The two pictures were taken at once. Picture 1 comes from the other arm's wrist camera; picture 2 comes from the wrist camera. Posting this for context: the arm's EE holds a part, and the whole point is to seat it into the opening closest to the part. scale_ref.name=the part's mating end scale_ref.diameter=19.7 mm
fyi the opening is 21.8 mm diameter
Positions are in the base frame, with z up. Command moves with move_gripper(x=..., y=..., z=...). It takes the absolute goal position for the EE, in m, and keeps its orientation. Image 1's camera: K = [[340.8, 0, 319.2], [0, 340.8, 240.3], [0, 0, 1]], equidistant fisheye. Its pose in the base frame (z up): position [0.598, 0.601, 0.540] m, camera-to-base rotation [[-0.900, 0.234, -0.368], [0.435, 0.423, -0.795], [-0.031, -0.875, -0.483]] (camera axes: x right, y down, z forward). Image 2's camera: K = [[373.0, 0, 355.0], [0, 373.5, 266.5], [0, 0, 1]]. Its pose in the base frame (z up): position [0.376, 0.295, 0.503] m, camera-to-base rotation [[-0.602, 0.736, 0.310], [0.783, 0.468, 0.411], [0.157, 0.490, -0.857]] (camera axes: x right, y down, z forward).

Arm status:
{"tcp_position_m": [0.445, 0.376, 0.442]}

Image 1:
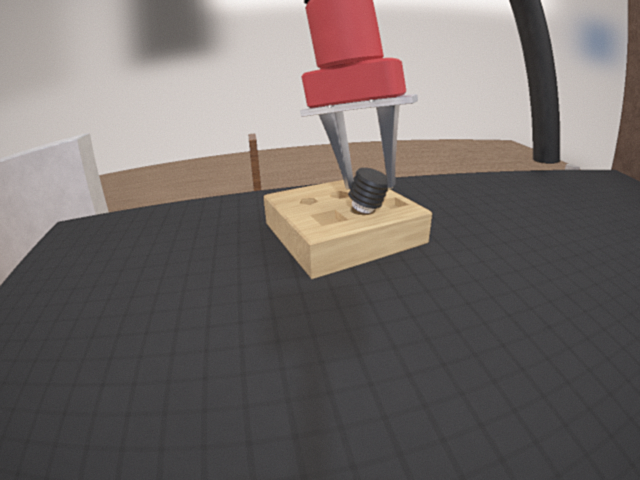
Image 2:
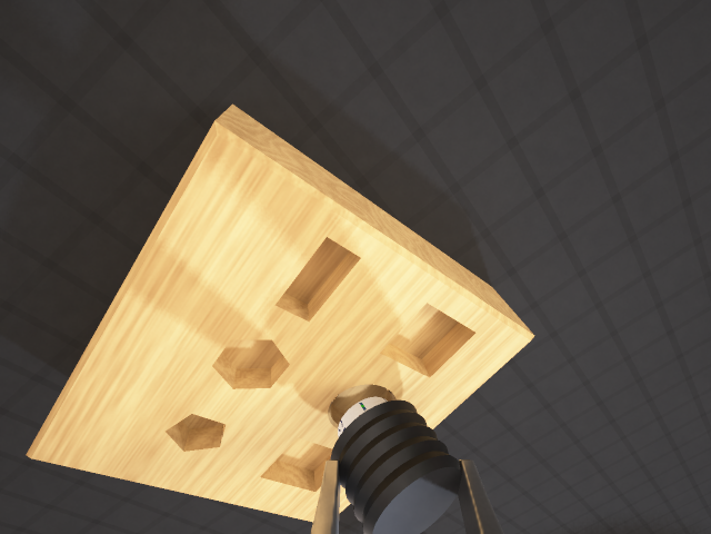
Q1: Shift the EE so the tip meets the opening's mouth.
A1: move_gripper(x=0.444, y=0.376, z=0.439)
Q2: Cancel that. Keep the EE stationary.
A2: move_gripper(x=0.445, y=0.376, z=0.442)
